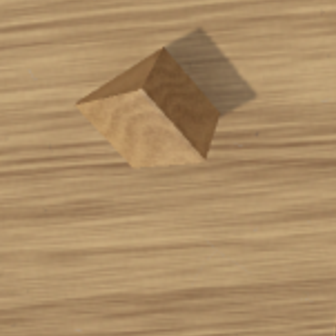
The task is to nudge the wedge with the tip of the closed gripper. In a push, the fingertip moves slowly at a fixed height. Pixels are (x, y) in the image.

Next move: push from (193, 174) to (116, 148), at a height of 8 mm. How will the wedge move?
It slides, and turns clockwise by about 35° (seen from above).
